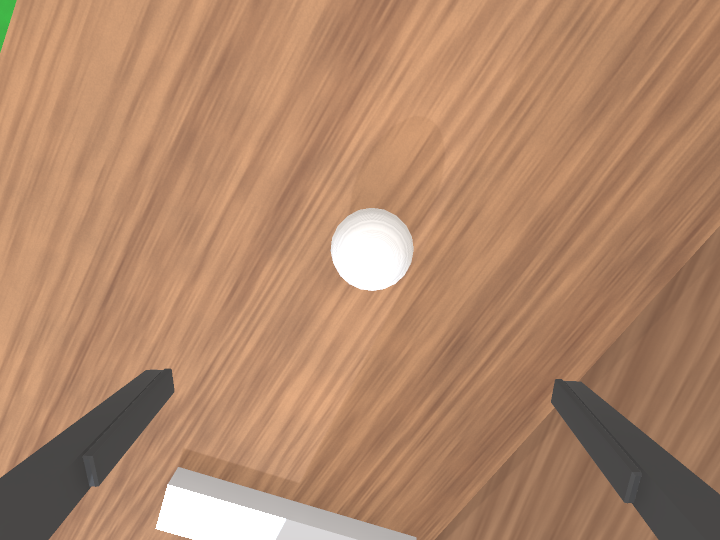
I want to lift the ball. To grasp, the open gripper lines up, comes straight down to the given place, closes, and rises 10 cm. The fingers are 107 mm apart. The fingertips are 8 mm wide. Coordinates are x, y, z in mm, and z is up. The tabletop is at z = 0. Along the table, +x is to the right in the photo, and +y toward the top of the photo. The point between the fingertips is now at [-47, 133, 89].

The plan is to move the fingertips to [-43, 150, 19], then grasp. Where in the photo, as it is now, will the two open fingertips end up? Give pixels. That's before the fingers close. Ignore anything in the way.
[252, 257] and [495, 263]

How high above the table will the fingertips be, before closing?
19 mm

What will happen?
It's held firmly, and lifts cleanly.
